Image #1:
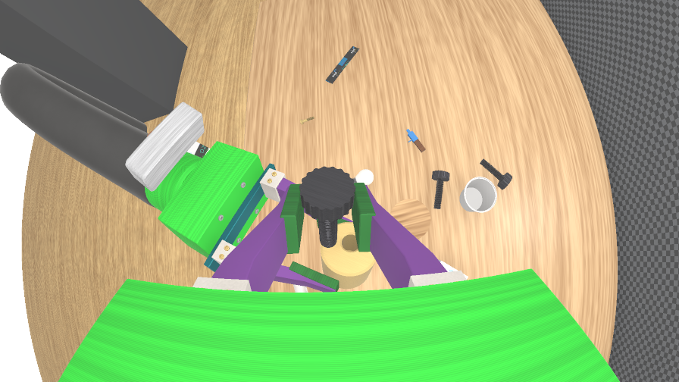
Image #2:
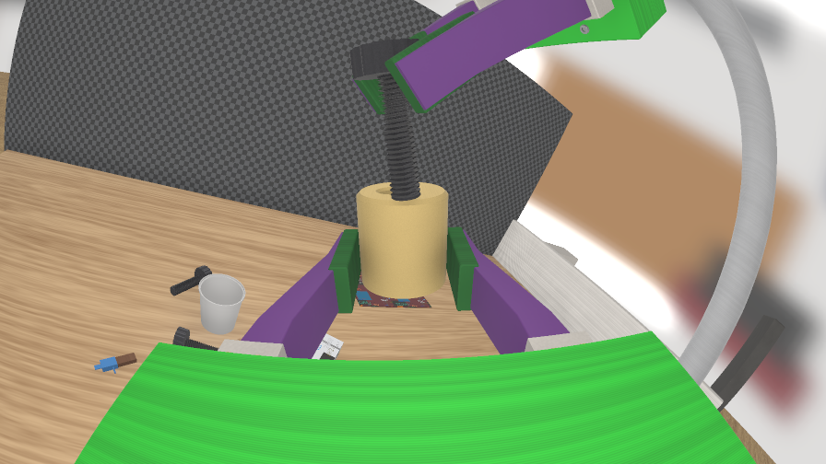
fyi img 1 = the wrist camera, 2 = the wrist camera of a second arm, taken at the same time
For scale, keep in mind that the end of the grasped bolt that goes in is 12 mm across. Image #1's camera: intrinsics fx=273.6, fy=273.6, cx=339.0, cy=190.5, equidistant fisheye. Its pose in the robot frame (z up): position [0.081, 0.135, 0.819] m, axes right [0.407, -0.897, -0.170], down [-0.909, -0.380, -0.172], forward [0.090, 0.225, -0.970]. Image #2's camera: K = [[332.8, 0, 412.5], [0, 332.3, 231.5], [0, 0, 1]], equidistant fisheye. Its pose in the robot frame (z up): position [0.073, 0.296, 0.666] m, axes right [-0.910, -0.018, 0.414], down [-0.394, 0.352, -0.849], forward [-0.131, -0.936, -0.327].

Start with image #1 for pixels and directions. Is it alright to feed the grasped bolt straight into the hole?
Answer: No. Swing the grasped bolt's back end 6.0° toward the viewer, pivoting on its leading end. Shift the grasped bolt 16 mm to the right. Then slide it straight in.
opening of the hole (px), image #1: (350, 242)
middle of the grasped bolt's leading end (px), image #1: (328, 240)
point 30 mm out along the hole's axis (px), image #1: (354, 223)
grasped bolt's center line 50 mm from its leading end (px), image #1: (327, 196)
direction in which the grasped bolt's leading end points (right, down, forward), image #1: [-0.02, 0.62, 0.78]
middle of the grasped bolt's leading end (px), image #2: (406, 196)
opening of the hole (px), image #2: (393, 190)
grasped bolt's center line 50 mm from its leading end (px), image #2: (391, 67)
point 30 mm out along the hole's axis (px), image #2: (391, 120)
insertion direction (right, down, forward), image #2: [0.01, 0.94, 0.34]
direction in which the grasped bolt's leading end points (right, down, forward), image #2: [0.10, 0.92, 0.38]
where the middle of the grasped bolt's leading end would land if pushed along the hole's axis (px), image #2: (406, 198)
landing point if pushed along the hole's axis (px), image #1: (328, 240)

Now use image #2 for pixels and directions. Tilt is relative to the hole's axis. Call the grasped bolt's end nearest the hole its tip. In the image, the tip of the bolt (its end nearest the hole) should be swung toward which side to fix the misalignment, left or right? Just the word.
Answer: left

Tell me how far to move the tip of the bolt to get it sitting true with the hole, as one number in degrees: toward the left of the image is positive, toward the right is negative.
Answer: 5.5°
